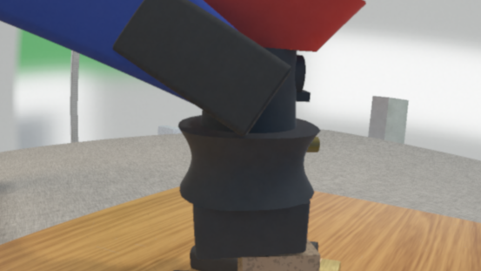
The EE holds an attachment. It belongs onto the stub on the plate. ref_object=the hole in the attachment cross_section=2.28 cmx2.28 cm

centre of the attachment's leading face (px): [245, 231]
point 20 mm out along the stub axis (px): [277, 179]
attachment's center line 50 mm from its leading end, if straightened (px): [251, 66]
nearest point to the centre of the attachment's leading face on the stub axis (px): [276, 234]
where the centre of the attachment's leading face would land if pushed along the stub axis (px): [245, 241]
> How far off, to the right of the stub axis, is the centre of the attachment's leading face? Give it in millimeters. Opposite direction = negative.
-9.5
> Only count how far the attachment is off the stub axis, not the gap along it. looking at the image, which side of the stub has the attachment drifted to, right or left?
left
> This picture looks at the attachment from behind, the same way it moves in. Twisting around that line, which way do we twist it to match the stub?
Clockwise.
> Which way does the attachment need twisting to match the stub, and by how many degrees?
Clockwise, 3°
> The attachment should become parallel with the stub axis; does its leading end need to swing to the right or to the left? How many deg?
right, 1°
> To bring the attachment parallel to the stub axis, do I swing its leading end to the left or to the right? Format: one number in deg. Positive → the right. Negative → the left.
+1
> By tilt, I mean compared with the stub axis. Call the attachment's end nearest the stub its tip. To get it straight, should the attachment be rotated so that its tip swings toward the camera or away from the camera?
Toward the camera
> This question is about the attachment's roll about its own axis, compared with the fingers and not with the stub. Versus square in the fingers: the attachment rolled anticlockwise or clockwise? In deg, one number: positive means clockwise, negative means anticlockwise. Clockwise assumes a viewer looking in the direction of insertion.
-11
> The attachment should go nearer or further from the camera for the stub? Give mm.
Nearer, 2.2 mm.
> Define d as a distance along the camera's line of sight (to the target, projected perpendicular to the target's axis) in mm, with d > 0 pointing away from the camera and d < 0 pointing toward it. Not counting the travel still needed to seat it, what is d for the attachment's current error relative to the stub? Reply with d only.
2.2
